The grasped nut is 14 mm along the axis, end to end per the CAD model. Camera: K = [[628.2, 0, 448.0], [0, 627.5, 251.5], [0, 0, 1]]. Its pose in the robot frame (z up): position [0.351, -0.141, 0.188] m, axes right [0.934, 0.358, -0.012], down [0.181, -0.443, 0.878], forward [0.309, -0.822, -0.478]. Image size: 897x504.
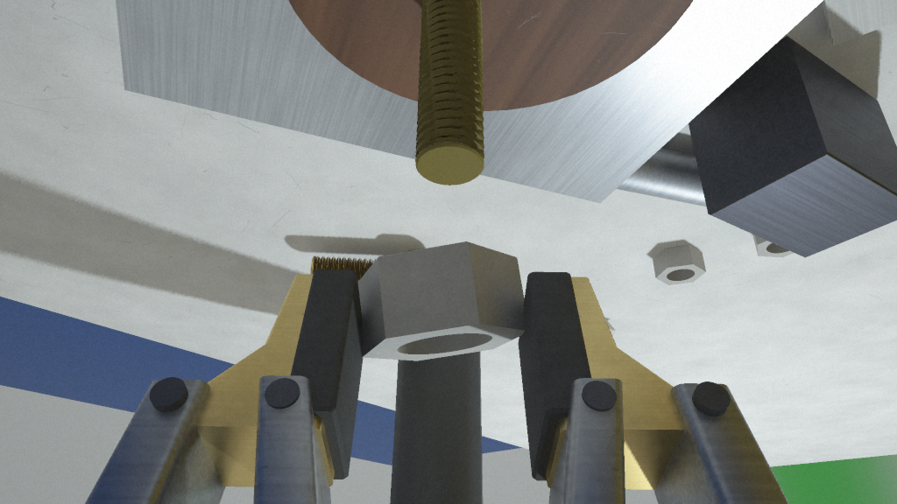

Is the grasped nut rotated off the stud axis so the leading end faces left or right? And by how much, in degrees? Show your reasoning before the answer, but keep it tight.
Leading end at (435, 270)
10 mm back along its center line: (442, 324)
If it were straight, that would be at (434, 321)
The difference has a component of 8.3 px right
At about 5.77 px/mm, that's 8.3 / 5.77 = 1.4 mm
Its back end leans asin(1.4 / 10) = 8° that way, so its leading end points left
Answer: 8° left
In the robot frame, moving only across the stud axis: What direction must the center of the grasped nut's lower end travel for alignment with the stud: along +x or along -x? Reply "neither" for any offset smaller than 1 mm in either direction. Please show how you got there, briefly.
Move right ≈ 2.5 mm, along [0.94, 0.34, 0.00]
Move to the far side ≈ 13.4 mm, along [0.34, -0.94, 0.00]
x: 2.5 × 0.94 + 13.4 × 0.34 = 6.9 mm
Answer: +x
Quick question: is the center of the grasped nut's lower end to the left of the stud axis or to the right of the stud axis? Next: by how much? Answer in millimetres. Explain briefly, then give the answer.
Leading end at (435, 270), stud at (449, 166)
Gap along the axis ≈ 32.7 mm
Pushed straight on, it lands at (438, 127)
Its miss has a component of 11.7 px left
Scale that way ≈ 4.67 px/mm
Offset = 11.7 / 4.67 = 2.5 mm
Answer: 2.5 mm left
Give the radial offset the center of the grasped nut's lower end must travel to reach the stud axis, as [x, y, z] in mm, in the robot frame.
[6.9, -11.7, 0.0]
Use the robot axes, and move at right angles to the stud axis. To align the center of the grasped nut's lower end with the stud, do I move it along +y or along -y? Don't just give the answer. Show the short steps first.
Move right ≈ 2.5 mm, along [0.94, 0.34, 0.00]
Move to the far side ≈ 13.4 mm, along [0.34, -0.94, 0.00]
y: 2.5 × 0.34 + 13.4 × -0.94 = -11.7 mm
Answer: -y
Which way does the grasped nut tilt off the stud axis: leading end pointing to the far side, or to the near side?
Near side
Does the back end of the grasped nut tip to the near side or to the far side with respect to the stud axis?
Far side
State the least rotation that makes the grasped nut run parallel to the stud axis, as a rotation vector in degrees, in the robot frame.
[-6, -11, 0]
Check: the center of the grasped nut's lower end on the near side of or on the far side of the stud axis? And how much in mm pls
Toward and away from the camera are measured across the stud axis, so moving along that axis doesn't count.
13.4 mm to the near side
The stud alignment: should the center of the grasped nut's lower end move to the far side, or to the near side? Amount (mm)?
13.4 mm to the far side
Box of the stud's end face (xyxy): [417, 146, 482, 185]
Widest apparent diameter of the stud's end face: 65 px
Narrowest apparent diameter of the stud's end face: 39 px
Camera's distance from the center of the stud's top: 14.2 cm
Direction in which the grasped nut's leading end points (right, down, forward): [-0.13, -0.94, 0.32]
